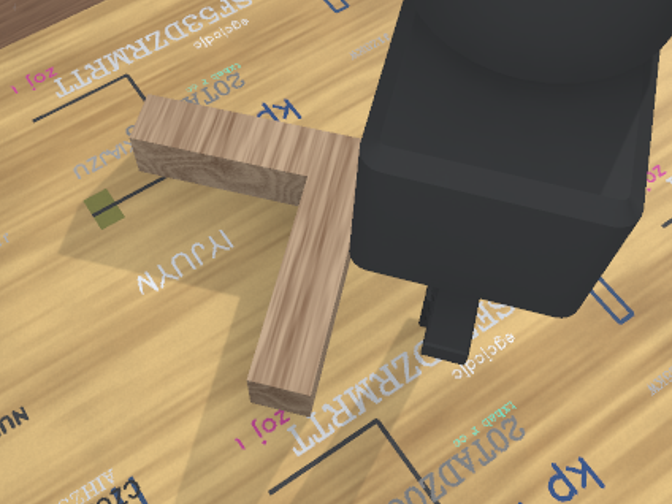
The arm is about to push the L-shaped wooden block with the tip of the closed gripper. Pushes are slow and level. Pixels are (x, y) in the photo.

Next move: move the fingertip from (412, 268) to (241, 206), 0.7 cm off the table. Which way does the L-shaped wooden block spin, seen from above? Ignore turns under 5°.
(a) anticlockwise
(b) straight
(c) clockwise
b
